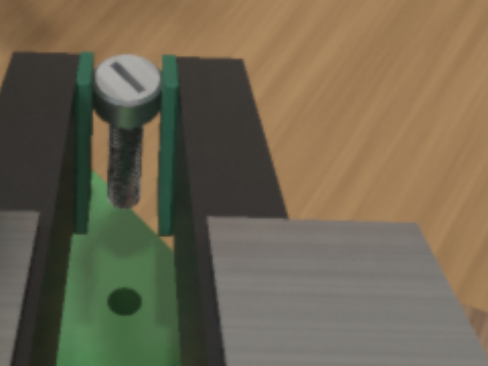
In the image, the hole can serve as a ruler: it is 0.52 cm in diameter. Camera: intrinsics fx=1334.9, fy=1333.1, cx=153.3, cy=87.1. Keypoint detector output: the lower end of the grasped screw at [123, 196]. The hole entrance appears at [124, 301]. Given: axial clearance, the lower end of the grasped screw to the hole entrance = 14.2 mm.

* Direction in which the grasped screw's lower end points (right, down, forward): [-0.04, 0.69, 0.72]
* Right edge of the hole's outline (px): [142, 302]
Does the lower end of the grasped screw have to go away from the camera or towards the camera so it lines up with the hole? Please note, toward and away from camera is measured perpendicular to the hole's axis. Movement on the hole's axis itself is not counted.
Towards
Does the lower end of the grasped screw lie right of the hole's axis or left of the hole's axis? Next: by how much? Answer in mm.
0.5 mm left
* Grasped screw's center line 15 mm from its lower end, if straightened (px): [125, 126]
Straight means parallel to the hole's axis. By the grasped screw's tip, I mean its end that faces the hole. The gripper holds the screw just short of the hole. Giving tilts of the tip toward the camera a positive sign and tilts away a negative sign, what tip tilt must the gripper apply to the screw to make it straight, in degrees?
+1.8°
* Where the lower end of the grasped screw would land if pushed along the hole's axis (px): [122, 257]
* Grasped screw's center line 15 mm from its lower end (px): [125, 128]
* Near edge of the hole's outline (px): [124, 315]
